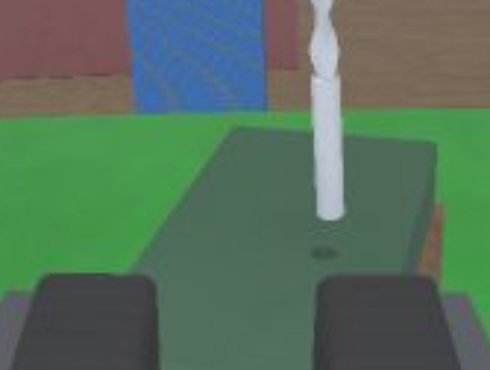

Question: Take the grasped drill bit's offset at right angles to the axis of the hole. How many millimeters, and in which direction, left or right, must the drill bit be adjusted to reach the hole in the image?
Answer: 1 mm, left
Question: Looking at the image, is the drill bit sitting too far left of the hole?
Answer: No
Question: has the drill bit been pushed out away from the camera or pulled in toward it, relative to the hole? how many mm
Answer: pulled in toward the camera, 3 mm
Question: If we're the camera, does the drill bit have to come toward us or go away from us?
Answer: away from us
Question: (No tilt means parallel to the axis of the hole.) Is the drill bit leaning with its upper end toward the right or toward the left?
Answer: Its upper end is leaning toward the left.
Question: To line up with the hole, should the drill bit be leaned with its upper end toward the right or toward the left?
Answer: Its upper end should be leaned toward the right.
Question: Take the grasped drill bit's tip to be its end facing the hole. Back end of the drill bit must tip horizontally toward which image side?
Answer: Right
